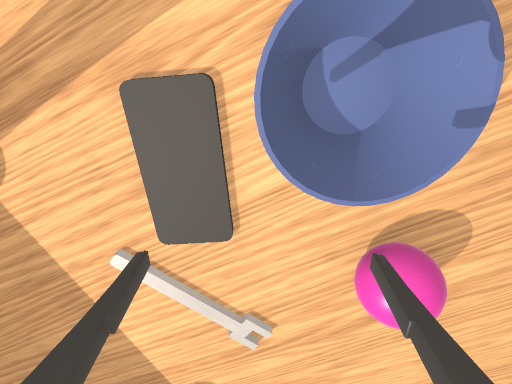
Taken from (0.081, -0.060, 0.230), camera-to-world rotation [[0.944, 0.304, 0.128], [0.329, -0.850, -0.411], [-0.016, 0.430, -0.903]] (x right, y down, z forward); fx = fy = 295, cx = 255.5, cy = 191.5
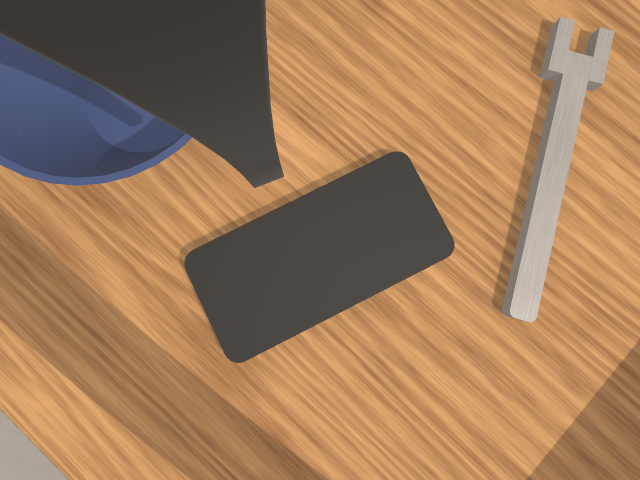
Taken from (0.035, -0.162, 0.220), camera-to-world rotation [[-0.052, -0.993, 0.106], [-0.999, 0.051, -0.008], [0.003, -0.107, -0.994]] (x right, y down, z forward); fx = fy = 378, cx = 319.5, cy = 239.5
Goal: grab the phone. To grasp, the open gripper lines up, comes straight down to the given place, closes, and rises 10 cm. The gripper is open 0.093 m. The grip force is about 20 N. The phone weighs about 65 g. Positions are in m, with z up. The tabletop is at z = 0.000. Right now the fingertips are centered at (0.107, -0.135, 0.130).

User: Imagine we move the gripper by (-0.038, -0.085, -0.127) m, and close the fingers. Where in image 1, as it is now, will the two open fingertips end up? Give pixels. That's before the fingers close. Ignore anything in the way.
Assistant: (139, 228) and (241, 229)

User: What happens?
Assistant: It's held firmly, and lifts cleanly.
